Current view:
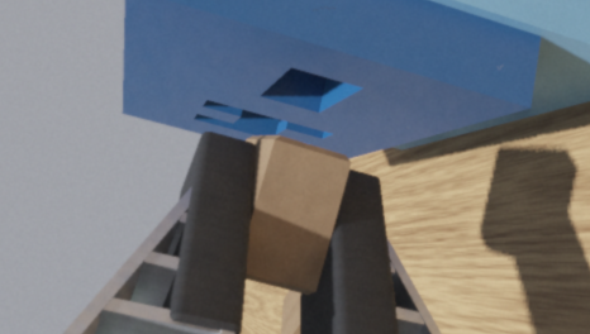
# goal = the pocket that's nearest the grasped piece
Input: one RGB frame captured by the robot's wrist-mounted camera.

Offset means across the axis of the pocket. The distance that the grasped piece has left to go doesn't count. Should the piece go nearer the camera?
No

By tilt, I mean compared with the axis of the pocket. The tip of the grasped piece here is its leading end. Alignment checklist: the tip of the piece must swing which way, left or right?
left

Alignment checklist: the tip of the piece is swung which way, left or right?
right

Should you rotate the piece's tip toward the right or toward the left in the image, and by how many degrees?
Toward the left, 3.2°

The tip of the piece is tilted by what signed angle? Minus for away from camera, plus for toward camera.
+6.4°

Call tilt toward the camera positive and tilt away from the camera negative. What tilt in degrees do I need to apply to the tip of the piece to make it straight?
-6.4°

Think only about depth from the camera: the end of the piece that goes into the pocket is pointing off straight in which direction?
Toward the camera
